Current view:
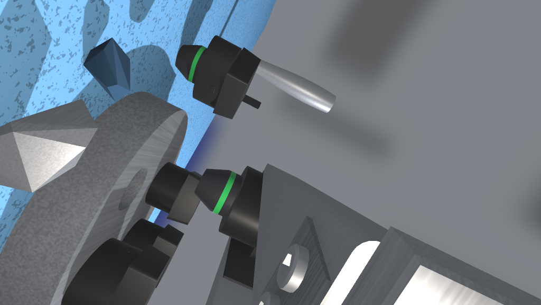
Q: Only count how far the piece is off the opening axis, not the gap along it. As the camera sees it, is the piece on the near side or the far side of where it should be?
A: the near side
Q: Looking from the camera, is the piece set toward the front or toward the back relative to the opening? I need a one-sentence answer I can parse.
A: It is set toward the front.
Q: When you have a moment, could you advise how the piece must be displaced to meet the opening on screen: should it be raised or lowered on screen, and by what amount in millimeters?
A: Lowered, 16.9 mm
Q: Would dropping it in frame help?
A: Yes
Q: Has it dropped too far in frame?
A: No
